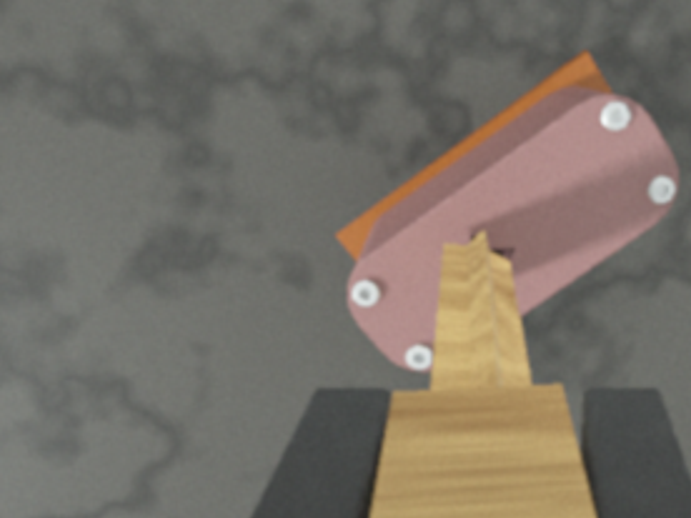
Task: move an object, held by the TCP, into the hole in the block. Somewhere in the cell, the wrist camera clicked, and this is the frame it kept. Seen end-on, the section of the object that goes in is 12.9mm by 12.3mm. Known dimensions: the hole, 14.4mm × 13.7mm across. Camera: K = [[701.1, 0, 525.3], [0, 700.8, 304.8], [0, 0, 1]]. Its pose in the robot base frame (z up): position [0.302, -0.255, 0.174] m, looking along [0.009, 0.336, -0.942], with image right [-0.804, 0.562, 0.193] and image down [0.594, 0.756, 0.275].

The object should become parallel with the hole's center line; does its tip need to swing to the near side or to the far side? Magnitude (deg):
Far side, 3°

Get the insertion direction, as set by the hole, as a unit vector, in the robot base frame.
[-0.10, 0.00, -0.99]

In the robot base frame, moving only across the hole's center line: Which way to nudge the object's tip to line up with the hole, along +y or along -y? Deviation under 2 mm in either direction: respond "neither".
+y

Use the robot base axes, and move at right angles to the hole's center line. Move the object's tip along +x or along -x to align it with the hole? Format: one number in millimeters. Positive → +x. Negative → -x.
-0.2

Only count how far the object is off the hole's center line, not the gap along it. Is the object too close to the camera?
Yes.

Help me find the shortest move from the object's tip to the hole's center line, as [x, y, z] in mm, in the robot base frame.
[-0.2, 3.2, 0.0]

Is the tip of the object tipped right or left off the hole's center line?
Right

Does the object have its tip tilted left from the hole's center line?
No

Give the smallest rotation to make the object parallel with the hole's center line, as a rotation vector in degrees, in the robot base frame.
[2, -4, 0]
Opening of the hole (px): (483, 269)
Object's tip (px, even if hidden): (473, 261)
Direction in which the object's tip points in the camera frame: [-0.08, -0.40, 0.92]
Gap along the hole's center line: 3.0 mm
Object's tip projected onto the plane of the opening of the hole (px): (473, 257)
